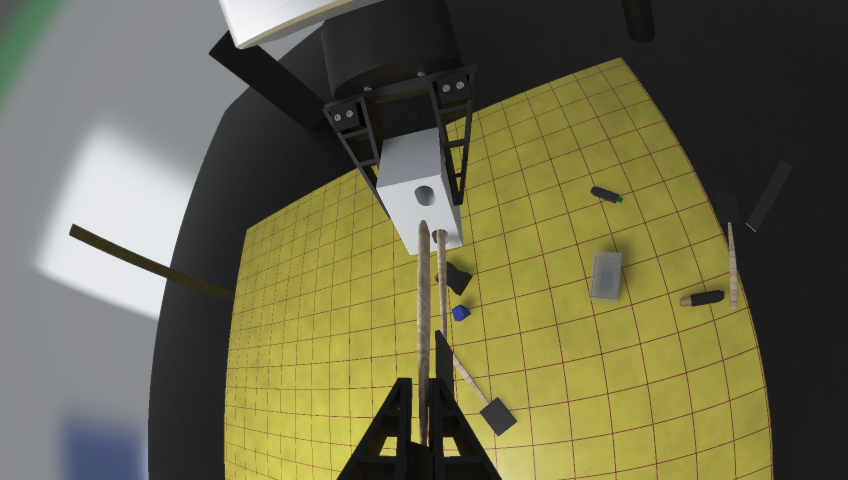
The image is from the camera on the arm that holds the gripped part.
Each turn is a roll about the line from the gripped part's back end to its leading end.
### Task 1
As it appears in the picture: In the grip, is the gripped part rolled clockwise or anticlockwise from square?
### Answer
anticlockwise

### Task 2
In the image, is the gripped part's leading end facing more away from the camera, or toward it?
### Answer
away
